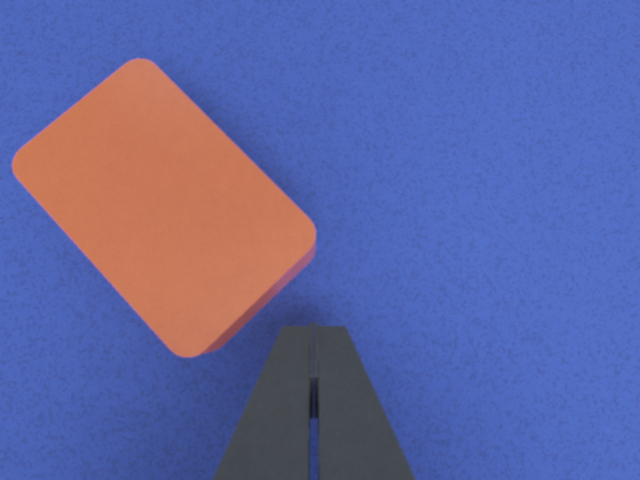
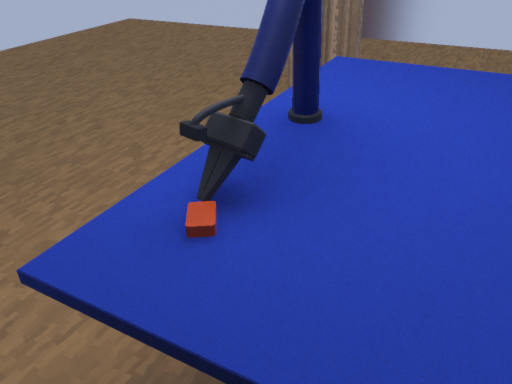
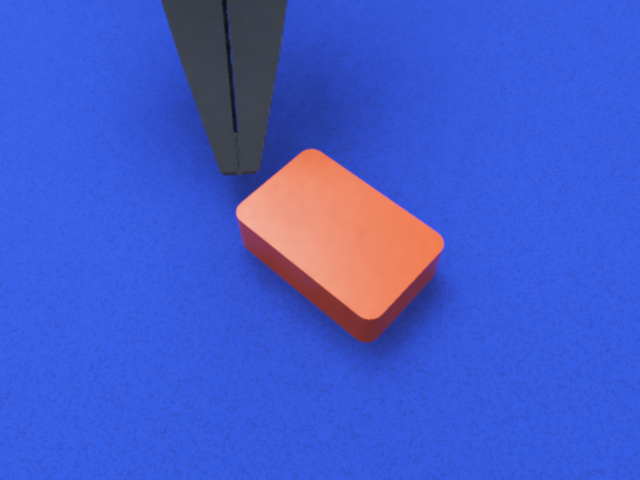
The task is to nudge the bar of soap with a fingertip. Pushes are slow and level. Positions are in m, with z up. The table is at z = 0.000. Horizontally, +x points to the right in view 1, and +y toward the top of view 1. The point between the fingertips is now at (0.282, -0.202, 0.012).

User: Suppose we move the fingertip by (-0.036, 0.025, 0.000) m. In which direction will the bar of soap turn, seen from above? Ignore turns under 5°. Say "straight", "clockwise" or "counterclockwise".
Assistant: clockwise

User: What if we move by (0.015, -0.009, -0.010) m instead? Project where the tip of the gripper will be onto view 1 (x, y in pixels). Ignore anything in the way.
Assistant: (364, 371)
